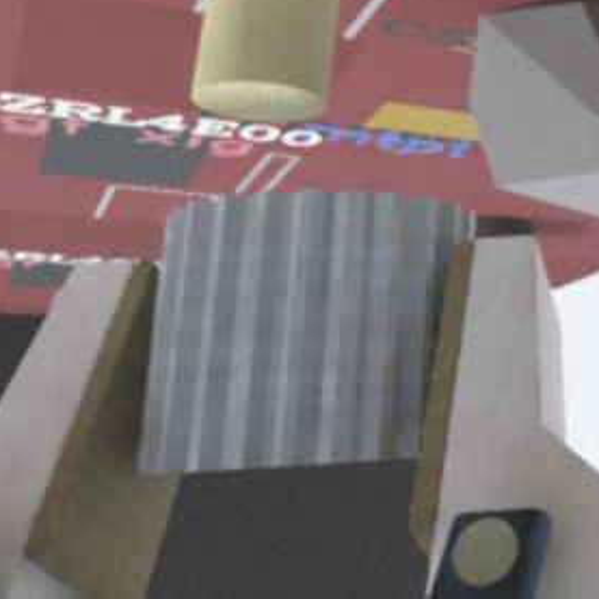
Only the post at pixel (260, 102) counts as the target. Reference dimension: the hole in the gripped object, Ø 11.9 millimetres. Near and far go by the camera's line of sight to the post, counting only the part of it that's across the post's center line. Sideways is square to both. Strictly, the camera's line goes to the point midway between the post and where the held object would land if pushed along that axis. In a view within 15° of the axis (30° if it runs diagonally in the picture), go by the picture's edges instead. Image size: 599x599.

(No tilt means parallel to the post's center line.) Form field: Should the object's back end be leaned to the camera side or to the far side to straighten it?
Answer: The back end should be leaned 2° to the camera side.

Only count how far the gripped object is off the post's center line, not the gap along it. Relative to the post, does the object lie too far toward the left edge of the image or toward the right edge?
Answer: It lies too far toward the right edge.

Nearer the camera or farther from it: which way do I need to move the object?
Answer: Nearer the camera.

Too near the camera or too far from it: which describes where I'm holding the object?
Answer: Too far from it.

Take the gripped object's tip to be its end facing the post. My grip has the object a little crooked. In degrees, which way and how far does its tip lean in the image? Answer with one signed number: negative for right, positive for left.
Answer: 2°
